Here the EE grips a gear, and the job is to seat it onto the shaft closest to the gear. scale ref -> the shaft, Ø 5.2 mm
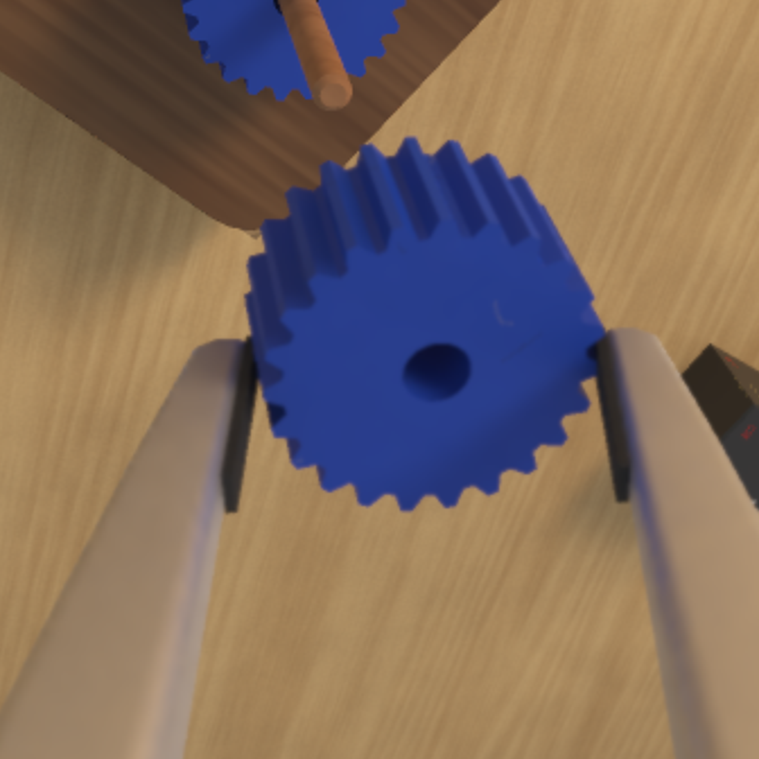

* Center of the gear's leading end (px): (403, 279)
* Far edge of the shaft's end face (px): (337, 106)
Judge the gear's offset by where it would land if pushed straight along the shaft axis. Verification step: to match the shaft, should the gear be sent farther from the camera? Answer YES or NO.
NO
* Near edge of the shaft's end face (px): (329, 83)
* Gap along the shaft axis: 4.32 cm
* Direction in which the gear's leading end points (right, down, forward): [-0.21, -0.45, 0.87]
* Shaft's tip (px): (333, 95)
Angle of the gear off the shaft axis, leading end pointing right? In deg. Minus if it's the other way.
1
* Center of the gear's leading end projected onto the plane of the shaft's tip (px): (337, 106)
